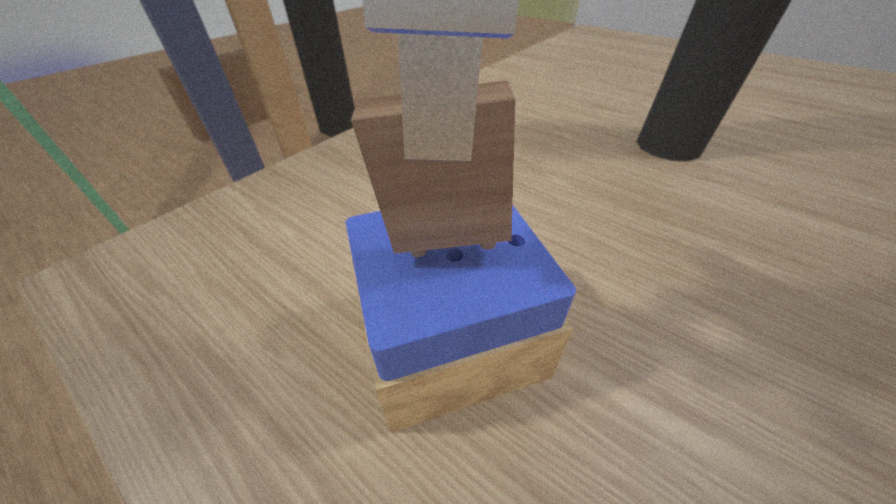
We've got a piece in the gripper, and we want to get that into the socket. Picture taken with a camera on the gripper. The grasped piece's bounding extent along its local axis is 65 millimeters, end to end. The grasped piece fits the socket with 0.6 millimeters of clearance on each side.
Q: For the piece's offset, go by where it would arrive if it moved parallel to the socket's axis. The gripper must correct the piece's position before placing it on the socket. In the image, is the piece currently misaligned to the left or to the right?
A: To the left
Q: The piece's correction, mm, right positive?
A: 14.5 mm
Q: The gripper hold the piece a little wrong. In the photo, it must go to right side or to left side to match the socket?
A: Right side
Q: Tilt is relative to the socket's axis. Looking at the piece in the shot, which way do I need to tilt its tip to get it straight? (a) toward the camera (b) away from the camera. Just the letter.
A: a
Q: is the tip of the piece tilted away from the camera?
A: yes
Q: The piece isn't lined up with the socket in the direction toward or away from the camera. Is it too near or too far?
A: Too near
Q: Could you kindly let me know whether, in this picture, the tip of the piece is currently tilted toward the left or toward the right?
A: The tip is tilted toward the right.
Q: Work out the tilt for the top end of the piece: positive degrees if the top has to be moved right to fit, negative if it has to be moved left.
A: +6°
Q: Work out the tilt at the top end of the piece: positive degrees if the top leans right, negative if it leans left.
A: -6°
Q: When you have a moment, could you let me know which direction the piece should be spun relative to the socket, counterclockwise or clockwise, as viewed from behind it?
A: Counterclockwise
